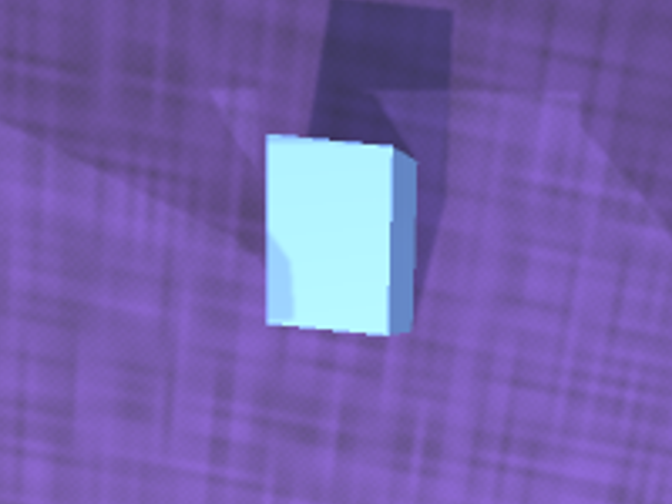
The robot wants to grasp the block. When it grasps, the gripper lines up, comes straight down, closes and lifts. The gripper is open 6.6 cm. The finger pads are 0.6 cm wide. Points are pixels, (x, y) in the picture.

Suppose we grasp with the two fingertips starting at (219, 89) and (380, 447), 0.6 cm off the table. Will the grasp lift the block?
No.
